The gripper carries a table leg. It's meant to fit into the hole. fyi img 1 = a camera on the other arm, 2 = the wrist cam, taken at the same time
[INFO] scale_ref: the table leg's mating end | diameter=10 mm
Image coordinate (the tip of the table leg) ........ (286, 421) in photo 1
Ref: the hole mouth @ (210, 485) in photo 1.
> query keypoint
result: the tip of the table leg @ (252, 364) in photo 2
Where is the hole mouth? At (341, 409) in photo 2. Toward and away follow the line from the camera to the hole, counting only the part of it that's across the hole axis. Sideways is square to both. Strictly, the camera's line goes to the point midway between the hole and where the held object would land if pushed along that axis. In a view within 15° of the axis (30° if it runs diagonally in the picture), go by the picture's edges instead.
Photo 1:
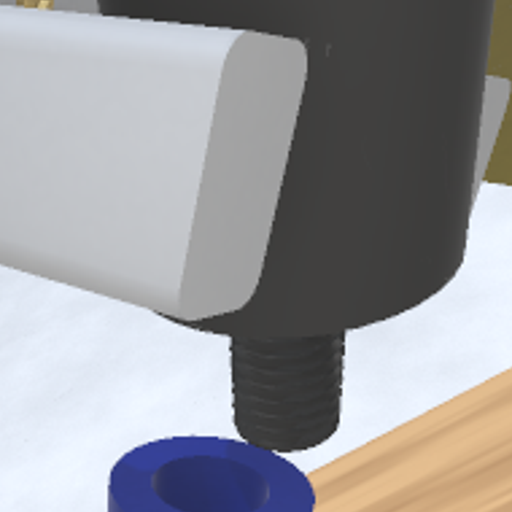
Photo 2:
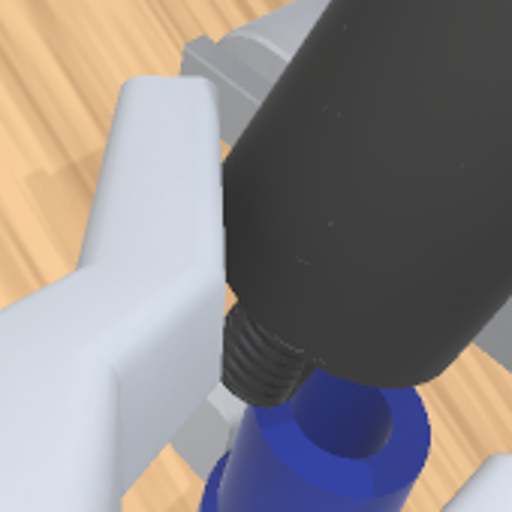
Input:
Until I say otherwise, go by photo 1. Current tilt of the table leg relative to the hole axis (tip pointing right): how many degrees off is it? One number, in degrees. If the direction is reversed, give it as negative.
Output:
7.6
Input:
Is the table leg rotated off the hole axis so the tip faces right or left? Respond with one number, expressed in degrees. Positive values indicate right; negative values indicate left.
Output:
7.6
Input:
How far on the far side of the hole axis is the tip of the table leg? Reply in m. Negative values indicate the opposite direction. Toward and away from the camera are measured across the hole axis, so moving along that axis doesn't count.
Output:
0.008
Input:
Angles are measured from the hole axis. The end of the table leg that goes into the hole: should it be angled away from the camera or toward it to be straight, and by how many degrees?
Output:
Toward the camera, 11.3°
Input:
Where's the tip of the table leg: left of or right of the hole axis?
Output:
Right
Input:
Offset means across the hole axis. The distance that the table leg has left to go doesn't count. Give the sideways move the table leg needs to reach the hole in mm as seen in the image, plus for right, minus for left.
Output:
-6 mm
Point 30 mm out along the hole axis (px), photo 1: (253, 138)
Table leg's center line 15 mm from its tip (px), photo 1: (286, 281)
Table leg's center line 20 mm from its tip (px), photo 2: (346, 240)
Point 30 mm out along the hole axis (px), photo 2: (429, 198)
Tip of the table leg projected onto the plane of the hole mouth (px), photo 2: (245, 384)
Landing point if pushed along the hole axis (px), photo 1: (281, 450)
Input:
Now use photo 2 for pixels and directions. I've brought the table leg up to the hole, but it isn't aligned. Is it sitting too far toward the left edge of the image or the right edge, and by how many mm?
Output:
The left edge, 10 mm
